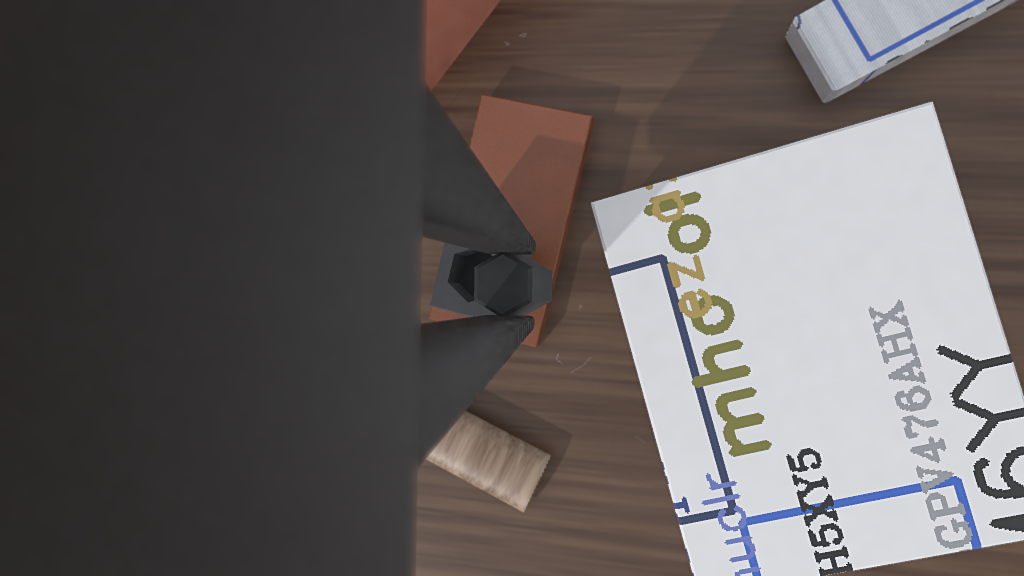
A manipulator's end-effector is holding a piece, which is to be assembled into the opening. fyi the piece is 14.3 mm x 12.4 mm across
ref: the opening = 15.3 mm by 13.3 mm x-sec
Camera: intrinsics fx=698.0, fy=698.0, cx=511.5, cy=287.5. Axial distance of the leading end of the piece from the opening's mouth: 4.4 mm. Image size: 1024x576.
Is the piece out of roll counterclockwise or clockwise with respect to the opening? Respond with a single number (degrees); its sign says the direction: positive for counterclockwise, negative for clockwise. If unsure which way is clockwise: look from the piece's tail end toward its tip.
13
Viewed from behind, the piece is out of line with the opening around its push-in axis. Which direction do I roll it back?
Clockwise
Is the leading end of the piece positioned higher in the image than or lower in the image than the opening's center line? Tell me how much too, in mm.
3 mm lower
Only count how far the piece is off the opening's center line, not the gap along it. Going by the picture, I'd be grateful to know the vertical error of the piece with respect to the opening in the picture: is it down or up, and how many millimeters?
Down, 3 mm
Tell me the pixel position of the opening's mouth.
x=474, y=274
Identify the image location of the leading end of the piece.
x=528, y=285
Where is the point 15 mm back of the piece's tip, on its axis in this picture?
x=516, y=285
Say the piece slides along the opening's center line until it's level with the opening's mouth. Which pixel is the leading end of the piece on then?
x=531, y=286
